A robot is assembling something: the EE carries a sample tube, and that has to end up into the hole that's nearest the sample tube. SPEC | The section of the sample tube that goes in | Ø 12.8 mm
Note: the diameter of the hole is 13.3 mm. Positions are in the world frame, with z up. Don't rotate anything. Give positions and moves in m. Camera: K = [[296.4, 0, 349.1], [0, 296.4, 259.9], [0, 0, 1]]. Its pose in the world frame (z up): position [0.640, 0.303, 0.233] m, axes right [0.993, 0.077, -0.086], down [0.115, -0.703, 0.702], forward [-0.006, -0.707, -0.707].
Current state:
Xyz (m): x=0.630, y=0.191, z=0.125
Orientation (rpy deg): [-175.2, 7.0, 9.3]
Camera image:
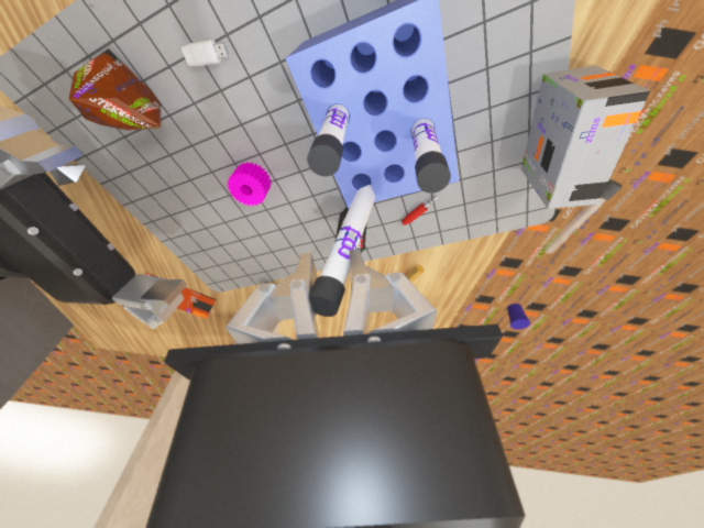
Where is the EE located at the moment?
x=0.630, y=0.191, z=0.125
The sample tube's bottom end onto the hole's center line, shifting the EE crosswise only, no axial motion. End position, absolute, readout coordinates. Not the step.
x=0.625, y=0.192, z=0.125
